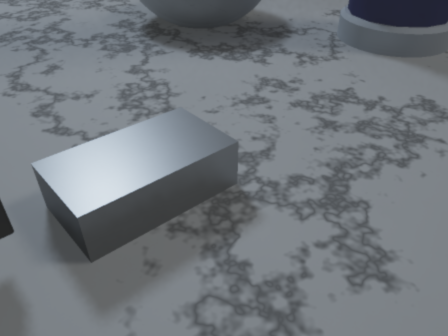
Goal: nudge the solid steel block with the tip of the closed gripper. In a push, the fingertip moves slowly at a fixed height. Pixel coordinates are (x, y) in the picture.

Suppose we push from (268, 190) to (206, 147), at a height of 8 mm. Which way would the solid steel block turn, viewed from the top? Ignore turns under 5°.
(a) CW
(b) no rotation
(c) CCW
c
